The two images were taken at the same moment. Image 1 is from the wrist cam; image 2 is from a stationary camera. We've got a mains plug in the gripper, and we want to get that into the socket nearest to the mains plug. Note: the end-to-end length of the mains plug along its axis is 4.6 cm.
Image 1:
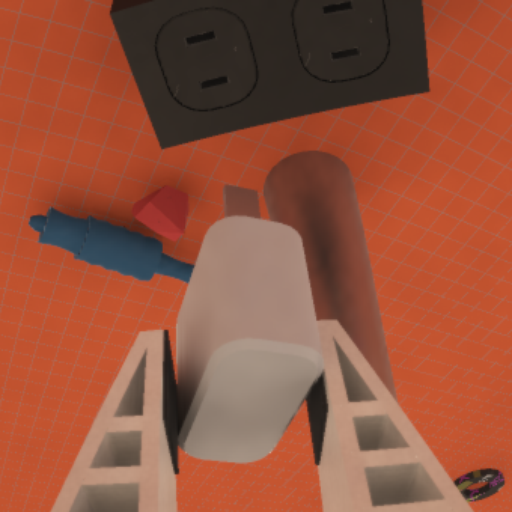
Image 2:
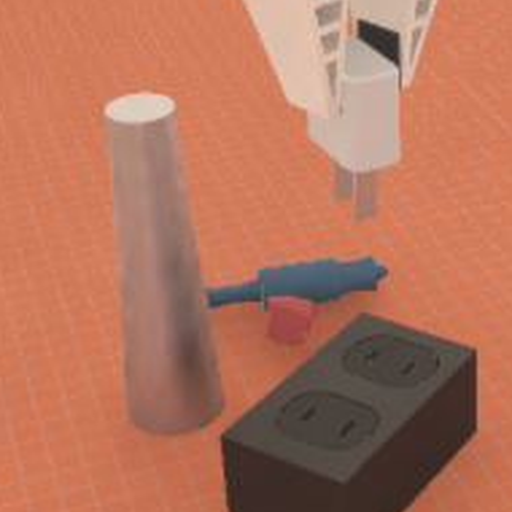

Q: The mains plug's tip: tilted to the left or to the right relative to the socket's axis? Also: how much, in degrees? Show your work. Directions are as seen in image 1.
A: Tip at (230, 214)
30 mm back along its center line: (239, 332)
If it were straight, that would be at (241, 331)
The difference has a component of 1.8 px to the left
At about 6.19 px/mm, that's 1.8 / 6.19 = 0.3 mm
Its back end leans asin(0.3 / 30) = 1° that way, so its tip points to the right
Answer: Right, 1°

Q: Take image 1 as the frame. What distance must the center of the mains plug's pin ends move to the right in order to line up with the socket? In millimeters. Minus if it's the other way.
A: -2.3

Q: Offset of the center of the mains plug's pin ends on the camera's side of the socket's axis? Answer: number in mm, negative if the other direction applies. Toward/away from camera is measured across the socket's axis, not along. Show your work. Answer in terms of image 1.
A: Image 1: tip at (230, 214), socket at (207, 61)
Image 2: tip at (355, 209), socket at (390, 360)
Let g be the gap along the axis, d the offset away from image 1's camera, and s the offset to the right in image 1
s ≈ 2.3 mm
In image 1 it looks 29.7 mm out along the axis: 0.44 g + 0.9 d - 0.01 s = 29.7
In image 2 it looks 42.4 mm out along the axis: 0.82 g + 0.4 d - 0.42 s = 42.4
Solving: g = 48.3 mm, d = 9.4 mm
Answer: -9.4

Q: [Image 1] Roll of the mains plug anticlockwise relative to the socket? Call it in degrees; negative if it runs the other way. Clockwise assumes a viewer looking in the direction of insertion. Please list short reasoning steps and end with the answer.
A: Across its tip, its midline runs from (214, 211) to (246, 217)
Matched to the socket, that would run from (214, 218) to (246, 211)
So it's rolled about 30° clockwise
Answer: -30

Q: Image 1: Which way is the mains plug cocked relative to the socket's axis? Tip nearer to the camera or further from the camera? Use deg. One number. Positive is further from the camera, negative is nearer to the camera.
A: 0

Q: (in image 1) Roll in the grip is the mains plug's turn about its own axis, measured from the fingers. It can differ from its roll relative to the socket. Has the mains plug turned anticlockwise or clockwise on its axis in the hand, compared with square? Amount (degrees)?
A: Clockwise, 18°
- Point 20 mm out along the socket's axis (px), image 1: (209, 100)
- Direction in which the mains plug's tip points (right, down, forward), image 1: [-0.08, -0.79, 0.61]
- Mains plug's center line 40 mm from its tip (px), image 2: (351, 75)
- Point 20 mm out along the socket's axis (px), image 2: (388, 303)
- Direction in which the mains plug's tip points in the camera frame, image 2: [-0.01, 0.86, 0.51]
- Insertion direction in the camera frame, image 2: [0.00, 0.85, 0.52]
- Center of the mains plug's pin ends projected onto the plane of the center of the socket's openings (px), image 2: (361, 352)
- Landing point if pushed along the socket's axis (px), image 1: (219, 94)

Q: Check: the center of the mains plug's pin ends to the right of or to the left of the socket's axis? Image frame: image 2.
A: Left

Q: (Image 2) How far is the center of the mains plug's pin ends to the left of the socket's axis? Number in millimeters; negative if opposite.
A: 8.5
